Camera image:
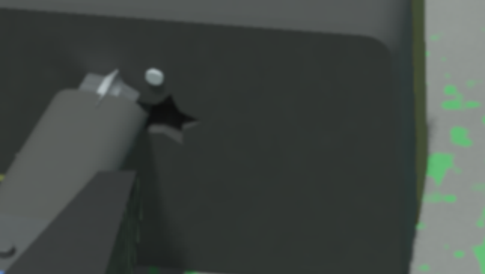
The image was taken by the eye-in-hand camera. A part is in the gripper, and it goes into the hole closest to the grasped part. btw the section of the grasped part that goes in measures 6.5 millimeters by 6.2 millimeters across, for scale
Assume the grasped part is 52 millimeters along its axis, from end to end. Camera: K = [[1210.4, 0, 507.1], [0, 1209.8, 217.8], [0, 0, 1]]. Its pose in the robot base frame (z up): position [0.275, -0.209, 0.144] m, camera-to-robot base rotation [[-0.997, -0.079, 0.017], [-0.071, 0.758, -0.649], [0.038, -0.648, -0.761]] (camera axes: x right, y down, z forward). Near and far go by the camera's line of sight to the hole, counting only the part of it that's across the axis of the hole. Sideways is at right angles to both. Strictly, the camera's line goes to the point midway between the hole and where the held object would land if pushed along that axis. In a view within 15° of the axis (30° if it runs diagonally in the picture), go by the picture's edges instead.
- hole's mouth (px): [165, 118]
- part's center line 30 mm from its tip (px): [20, 249]
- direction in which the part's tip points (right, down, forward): [0.07, -0.64, 0.76]
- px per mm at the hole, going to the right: 8.2
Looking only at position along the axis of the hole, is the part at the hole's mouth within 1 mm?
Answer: yes
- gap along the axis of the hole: 1 mm
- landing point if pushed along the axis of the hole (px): [114, 84]
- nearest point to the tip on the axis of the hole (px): [164, 122]
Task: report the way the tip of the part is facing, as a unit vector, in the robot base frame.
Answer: [-0.01, -0.99, -0.16]
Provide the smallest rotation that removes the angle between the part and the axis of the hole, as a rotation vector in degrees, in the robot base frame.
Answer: [-9, 0, 1]
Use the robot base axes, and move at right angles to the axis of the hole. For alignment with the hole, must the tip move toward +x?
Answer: no
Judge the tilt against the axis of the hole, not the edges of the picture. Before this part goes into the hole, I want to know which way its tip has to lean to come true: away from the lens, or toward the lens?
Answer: Toward the lens
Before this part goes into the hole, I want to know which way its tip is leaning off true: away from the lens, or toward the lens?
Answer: Away from the lens
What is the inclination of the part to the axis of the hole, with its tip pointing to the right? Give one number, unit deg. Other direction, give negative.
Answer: 4
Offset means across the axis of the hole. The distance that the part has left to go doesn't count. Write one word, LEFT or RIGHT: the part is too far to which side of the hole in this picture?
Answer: LEFT
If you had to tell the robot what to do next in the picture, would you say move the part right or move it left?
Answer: I'd say move it right.
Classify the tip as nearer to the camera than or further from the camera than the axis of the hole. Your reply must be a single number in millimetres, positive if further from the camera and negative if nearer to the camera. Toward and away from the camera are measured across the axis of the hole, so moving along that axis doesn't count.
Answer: -3
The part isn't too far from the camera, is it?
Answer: No, it isn't.
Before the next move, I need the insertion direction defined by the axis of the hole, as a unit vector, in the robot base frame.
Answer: [0.00, -1.00, 0.00]
